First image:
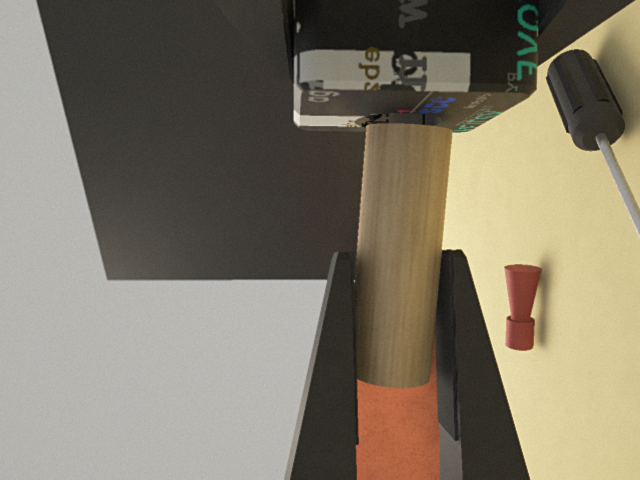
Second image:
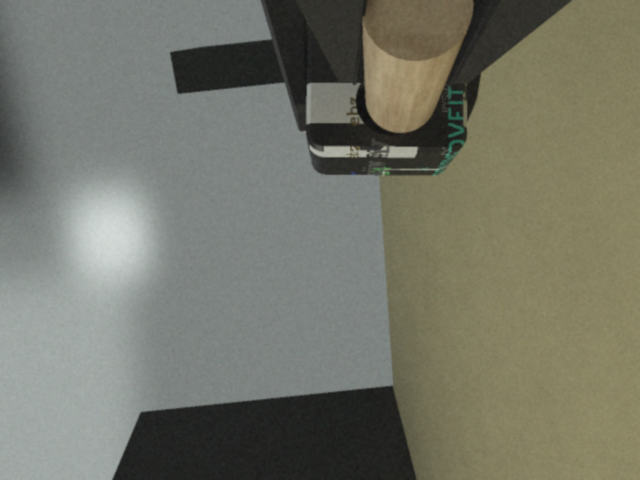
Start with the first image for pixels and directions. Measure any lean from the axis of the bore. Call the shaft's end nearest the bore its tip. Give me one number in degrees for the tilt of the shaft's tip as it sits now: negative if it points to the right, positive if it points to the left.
-4°

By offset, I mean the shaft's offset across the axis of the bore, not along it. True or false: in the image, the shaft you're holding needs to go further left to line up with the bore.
True

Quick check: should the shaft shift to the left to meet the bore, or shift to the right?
It should shift to the left.

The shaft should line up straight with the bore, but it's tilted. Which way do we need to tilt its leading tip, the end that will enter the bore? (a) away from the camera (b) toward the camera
a

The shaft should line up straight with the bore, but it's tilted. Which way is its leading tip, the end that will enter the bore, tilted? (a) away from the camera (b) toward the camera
b
